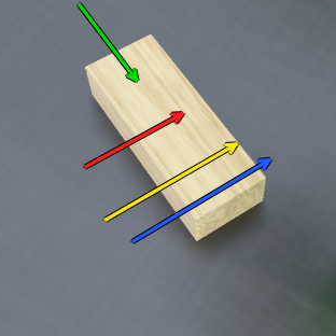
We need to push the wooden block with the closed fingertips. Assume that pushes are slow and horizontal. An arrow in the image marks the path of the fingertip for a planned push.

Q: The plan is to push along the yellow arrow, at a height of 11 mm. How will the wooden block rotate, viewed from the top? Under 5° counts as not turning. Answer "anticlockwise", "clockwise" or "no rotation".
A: anticlockwise
